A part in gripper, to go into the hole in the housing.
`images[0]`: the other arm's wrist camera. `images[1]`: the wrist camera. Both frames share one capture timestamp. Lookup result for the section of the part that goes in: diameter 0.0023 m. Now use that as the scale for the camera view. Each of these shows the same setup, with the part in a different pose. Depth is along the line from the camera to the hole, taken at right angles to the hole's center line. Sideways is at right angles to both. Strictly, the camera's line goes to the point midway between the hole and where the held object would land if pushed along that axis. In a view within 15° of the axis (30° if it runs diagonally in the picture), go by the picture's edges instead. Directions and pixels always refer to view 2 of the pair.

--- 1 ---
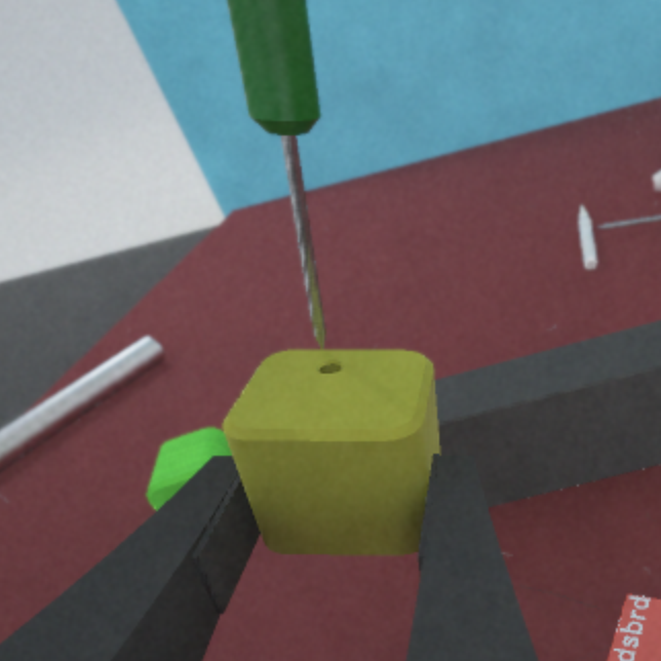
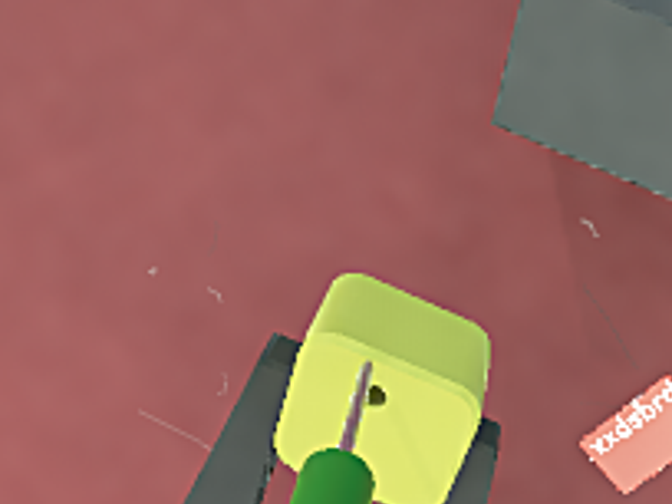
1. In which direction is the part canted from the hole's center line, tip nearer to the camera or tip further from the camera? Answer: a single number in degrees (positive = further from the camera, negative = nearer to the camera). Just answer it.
1
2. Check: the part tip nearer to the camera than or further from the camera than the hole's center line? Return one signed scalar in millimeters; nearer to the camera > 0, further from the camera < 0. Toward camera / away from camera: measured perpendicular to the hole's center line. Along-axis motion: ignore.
6
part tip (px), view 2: (369, 359)
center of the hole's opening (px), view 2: (374, 397)
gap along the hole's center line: 0 mm

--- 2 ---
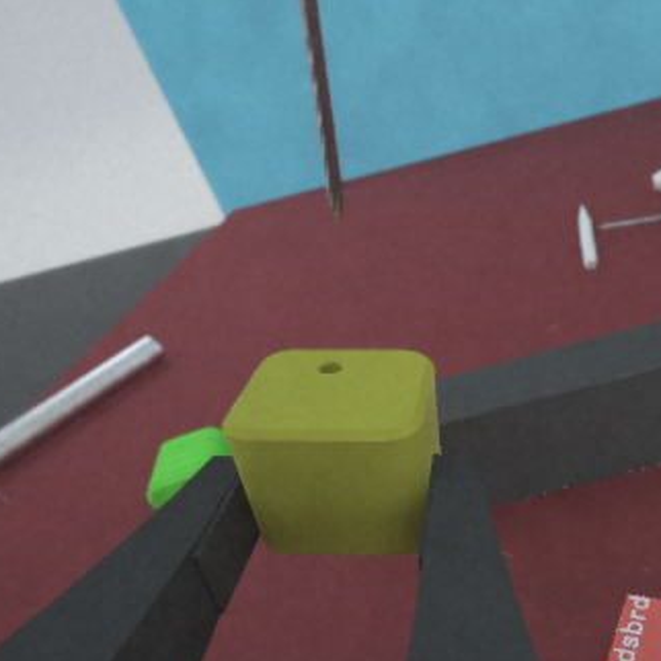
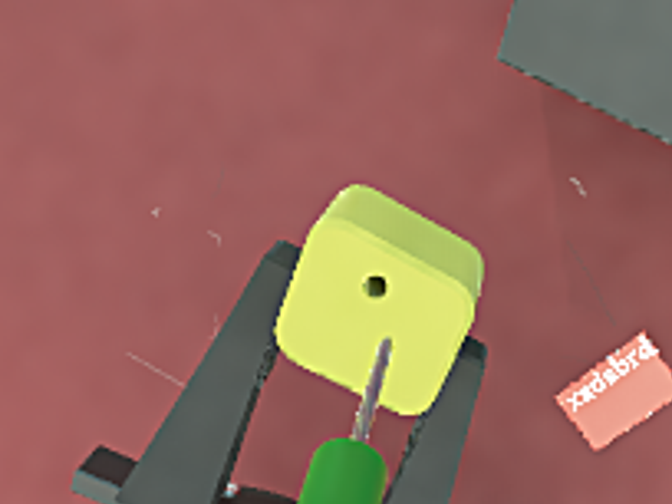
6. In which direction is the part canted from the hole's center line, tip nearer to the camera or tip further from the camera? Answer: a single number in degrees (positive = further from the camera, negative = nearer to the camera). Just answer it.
-8
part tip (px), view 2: (388, 336)
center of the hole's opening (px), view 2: (375, 287)
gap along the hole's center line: 23 mm

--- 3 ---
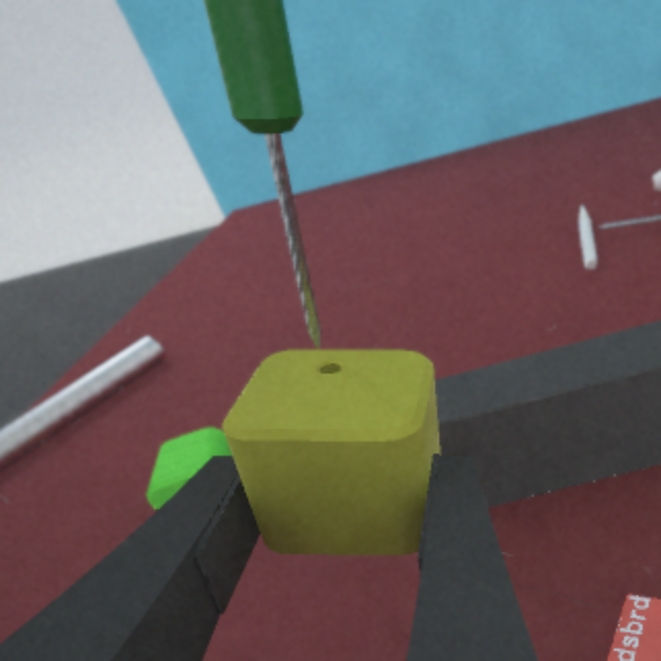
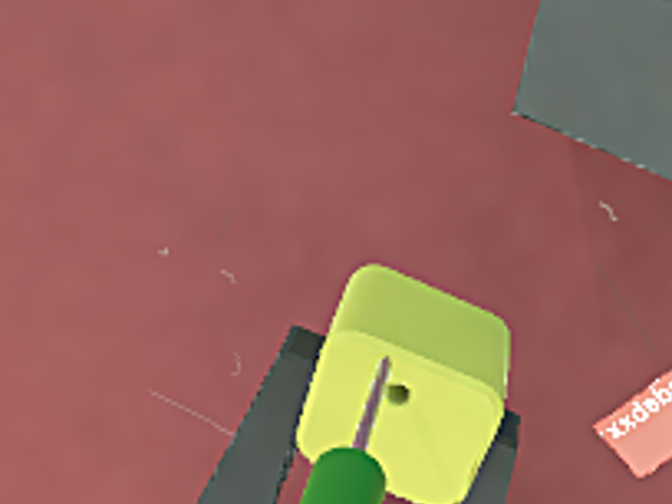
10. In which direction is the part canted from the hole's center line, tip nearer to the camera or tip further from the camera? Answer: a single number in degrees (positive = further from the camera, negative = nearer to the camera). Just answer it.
2
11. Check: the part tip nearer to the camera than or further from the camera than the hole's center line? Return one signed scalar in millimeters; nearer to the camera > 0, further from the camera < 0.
7
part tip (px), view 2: (388, 355)
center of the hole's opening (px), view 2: (397, 395)
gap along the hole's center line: 0 mm
